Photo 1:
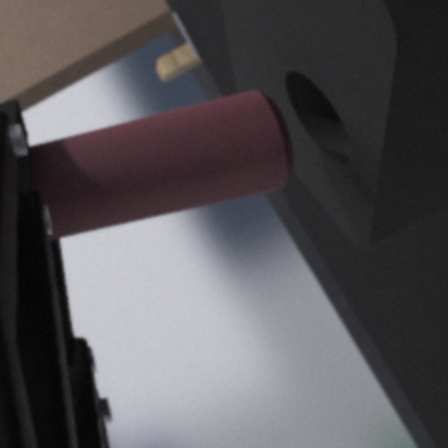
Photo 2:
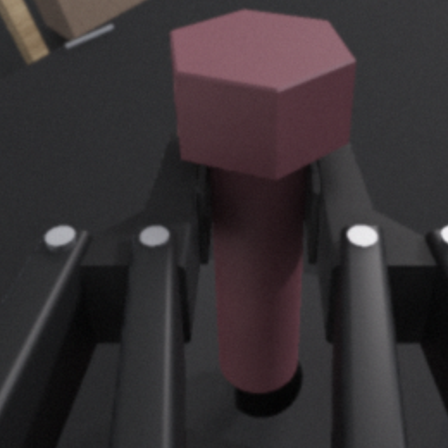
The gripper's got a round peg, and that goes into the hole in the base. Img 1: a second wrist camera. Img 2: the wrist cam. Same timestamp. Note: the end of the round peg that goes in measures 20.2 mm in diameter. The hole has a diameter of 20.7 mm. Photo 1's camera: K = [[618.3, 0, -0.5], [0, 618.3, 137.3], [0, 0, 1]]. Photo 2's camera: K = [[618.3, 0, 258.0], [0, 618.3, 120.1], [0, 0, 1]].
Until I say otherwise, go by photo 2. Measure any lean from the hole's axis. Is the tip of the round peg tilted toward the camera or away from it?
toward
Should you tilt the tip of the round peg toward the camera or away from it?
away
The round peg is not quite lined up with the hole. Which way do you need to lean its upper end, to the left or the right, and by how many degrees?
To the left, 13.8°
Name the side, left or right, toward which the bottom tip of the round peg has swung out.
left
